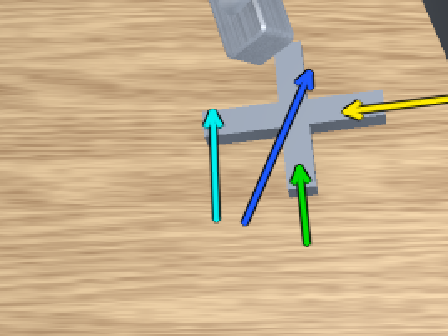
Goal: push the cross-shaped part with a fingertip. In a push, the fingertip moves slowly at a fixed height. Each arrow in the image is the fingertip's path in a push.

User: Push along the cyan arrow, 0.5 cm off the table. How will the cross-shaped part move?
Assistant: It slides, and turns clockwise by about 25° (seen from above).

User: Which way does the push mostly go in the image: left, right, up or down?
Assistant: up

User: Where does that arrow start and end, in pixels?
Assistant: From [216, 219] to [212, 111]
